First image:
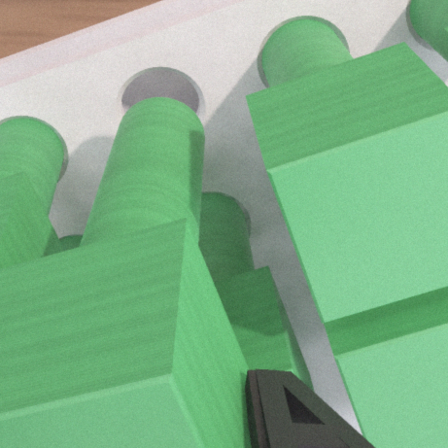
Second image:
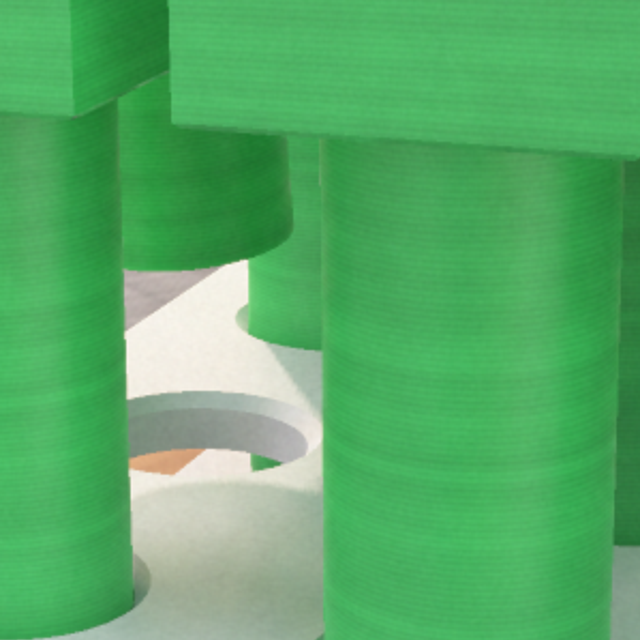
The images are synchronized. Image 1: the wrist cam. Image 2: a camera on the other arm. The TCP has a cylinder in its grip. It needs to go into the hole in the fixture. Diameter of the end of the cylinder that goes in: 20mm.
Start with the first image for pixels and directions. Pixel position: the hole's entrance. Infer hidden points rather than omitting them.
(160, 109)
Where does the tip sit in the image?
(161, 137)
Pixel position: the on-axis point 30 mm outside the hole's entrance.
(160, 165)
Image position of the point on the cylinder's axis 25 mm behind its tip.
(150, 193)
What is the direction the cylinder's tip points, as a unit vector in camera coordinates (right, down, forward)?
[0.08, -0.36, 0.93]
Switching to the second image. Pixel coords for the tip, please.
(184, 233)
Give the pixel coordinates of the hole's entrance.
(199, 431)
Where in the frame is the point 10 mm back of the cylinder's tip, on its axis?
(174, 131)
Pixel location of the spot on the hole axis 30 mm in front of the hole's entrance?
(192, 123)
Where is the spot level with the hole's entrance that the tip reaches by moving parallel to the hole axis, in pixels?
(189, 427)
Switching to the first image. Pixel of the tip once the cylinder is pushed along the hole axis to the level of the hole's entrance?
(160, 103)
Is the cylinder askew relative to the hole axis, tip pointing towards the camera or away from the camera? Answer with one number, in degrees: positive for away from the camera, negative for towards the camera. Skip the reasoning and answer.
0
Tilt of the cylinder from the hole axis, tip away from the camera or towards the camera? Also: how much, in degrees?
0°
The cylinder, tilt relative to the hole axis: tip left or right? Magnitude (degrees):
5° right
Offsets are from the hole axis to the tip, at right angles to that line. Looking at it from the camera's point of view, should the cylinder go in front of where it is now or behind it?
behind
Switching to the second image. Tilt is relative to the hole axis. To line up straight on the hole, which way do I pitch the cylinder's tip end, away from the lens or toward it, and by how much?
Toward the lens, 3°
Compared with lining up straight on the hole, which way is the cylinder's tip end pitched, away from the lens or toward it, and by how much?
Away from the lens, 3°
